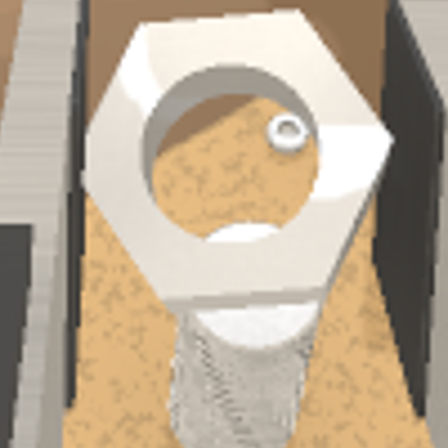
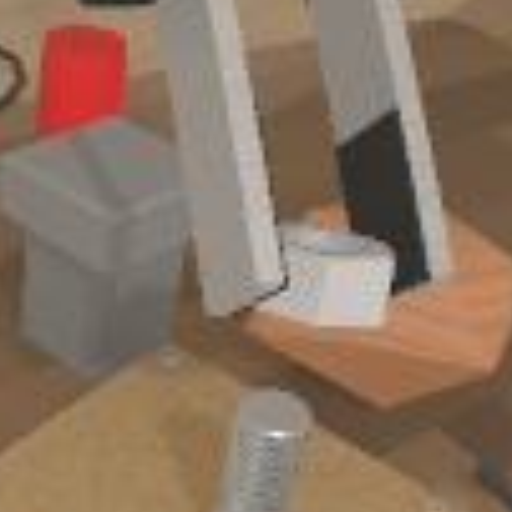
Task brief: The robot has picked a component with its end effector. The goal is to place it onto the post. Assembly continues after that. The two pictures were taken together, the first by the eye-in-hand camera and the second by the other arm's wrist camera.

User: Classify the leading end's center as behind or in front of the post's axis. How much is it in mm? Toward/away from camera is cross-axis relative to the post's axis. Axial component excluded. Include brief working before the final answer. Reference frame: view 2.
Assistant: View 2: leading end at (314, 306), post at (275, 410)
View 1: leading end at (237, 176), post at (253, 283)
Let g be the gap along the axis, d the offset away from view 2's camera, and s the offset to the right in view 2
s ≈ 2.0 mm
In view 2 it looks 16.3 mm out along the axis: 0.79 g + 0.62 d = 16.3
In view 1 it looks 7.5 mm out along the axis: 0.4 g - 0.85 d + 0.34 s = 7.5
Solving: g = 19.7 mm, d = 1.2 mm
Answer: behind, 1.2 mm
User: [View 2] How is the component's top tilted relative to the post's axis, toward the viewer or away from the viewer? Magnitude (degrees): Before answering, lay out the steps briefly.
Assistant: If it were straight, the component would be seen about 57° from end-on
It's seen about 75° from end-on
Its top leans 75 - 57 = 18° away from the viewer, so its leading end points toward the viewer
Answer: away, 18°
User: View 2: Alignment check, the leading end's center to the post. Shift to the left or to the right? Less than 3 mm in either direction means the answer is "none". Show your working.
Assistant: Leading end at (314, 306), post at (275, 410)
Gap along the axis ≈ 19.6 mm
Pushed straight on, it lands at (289, 408)
Its miss has a component of 13.1 px to the right
Scale that way ≈ 6.45 px/mm
Offset = 13.1 / 6.45 = 2.0 mm
Answer: none
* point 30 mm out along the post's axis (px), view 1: (281, 109)
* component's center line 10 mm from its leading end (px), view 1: (230, 153)
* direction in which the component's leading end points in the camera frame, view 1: [0.11, 0.24, 0.96]
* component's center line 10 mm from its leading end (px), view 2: (325, 241)
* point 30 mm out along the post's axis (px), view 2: (313, 248)
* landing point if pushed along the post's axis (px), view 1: (223, 284)
